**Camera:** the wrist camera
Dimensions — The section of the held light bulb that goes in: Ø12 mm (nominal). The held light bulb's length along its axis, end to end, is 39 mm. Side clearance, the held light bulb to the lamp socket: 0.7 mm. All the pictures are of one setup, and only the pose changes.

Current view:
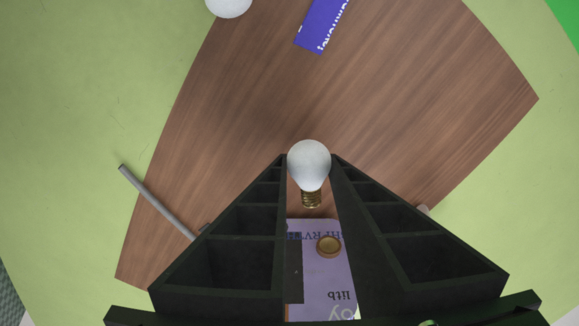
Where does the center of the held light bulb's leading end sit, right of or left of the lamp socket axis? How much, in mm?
left, 13.8 mm
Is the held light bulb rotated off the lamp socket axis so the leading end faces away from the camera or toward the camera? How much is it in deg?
toward, 9°
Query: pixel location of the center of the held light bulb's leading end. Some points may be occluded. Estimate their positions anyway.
(311, 202)
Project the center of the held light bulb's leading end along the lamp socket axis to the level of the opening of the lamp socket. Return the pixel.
(308, 247)
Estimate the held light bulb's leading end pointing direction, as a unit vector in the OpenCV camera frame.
[0.09, 0.89, 0.44]

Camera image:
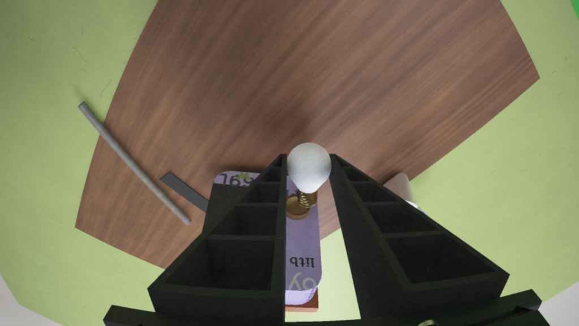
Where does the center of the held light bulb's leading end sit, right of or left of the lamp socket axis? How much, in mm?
right, 5.8 mm
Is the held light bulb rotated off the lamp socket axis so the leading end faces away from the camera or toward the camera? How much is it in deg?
toward, 5°
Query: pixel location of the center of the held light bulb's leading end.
(307, 201)
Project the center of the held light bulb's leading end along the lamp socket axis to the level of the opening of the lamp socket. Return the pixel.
(304, 210)
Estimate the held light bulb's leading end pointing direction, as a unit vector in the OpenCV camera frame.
[0.00, 0.81, 0.59]

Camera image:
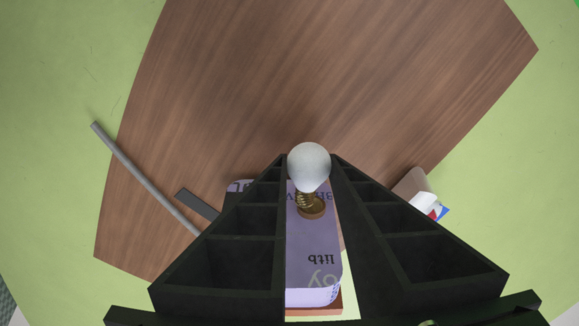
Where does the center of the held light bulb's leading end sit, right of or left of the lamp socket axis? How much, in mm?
left, 4.6 mm
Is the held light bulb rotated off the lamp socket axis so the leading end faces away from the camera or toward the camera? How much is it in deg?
toward, 2°
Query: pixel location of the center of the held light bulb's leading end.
(304, 201)
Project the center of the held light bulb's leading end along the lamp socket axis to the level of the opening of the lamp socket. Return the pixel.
(303, 206)
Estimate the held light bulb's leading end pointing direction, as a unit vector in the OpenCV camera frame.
[-0.07, 0.83, 0.56]

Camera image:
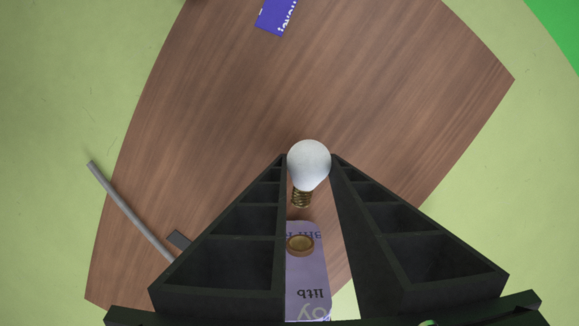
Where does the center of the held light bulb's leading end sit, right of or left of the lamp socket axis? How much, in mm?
left, 0.5 mm
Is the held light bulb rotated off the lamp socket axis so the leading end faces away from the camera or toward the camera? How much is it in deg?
0°
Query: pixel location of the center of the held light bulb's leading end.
(300, 202)
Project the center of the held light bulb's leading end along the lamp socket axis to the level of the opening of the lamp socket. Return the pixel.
(299, 238)
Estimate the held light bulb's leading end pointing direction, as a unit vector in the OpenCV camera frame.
[-0.16, 0.89, 0.44]

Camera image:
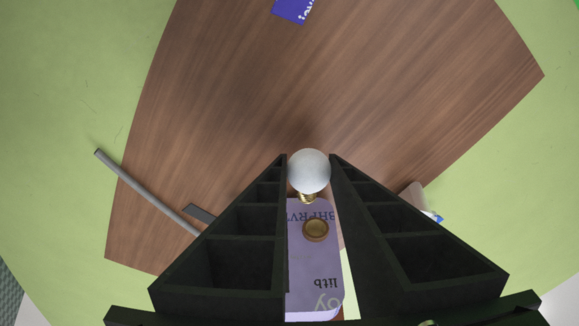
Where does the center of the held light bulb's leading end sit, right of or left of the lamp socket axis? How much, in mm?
left, 7.6 mm
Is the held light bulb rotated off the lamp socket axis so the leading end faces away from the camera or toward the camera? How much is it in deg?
away, 9°
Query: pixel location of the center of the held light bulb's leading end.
(306, 196)
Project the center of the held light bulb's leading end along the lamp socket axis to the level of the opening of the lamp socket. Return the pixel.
(305, 217)
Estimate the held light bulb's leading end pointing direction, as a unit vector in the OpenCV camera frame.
[0.00, 0.61, 0.79]

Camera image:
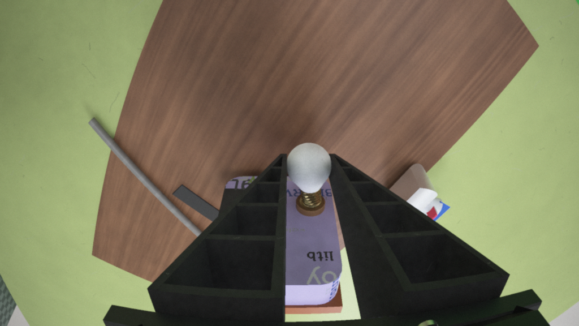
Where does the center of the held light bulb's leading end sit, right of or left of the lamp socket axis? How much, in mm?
right, 0.6 mm
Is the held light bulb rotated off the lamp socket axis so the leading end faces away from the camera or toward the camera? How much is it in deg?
away, 1°
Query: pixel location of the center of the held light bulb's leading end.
(311, 201)
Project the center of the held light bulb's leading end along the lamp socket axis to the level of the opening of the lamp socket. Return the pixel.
(311, 202)
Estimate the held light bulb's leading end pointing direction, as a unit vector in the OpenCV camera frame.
[0.10, 0.80, 0.59]

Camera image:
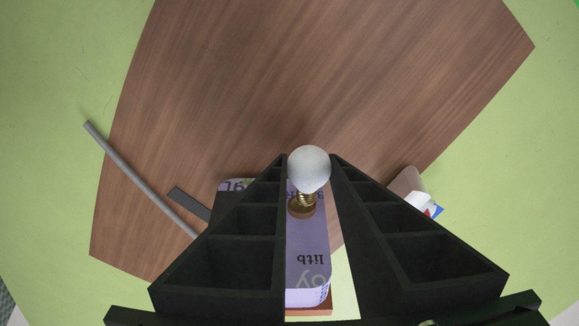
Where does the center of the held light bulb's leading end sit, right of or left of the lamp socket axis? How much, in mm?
right, 2.0 mm
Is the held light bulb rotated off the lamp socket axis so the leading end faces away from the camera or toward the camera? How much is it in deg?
away, 6°
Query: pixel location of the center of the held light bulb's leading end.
(305, 199)
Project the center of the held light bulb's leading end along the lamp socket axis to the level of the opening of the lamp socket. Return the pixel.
(305, 201)
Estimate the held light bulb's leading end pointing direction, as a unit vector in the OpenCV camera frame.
[-0.03, 0.73, 0.68]

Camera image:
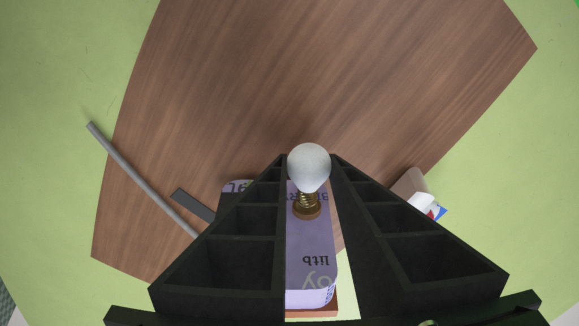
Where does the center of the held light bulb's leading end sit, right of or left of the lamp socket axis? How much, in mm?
0.0 mm
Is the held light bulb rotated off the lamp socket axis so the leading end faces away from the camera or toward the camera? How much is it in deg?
0°
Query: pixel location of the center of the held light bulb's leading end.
(307, 201)
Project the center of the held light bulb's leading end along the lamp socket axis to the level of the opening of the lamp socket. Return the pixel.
(306, 205)
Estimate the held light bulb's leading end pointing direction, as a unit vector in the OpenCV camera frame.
[0.00, 0.81, 0.59]
